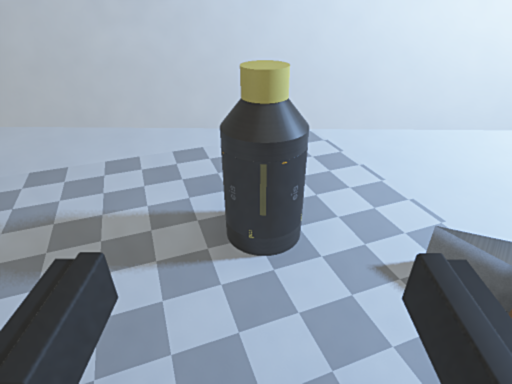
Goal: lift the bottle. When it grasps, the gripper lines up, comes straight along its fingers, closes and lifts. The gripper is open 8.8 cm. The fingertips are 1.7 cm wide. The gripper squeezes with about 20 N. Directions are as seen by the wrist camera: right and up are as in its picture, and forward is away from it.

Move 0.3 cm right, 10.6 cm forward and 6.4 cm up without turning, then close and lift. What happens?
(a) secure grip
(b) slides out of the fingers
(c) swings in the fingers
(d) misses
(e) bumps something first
a
